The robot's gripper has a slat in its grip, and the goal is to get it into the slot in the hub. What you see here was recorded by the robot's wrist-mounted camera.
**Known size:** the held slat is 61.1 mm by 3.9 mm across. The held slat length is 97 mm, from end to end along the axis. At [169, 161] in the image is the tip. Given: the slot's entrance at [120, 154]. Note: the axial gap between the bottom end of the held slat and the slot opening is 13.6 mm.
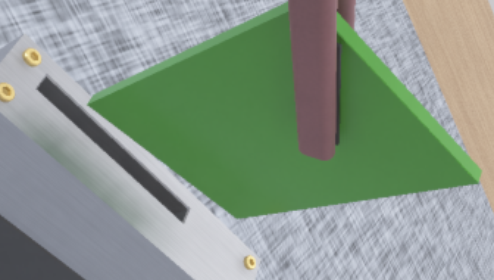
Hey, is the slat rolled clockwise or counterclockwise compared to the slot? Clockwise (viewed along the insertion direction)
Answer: counterclockwise
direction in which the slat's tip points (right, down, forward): [-0.69, 0.12, 0.71]

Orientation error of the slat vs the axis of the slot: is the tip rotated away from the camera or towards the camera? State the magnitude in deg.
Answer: away, 16.0°

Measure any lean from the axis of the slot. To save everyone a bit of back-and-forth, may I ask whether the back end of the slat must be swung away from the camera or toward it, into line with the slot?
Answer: Away
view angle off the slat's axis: 31.9°

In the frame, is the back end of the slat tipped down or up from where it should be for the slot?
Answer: down

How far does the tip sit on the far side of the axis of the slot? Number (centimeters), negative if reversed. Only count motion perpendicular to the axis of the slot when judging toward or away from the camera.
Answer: 0.44
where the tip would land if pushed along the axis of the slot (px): [140, 173]
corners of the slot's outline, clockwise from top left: [47, 75], [189, 208], [183, 222], [37, 88]
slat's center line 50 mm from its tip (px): [268, 133]
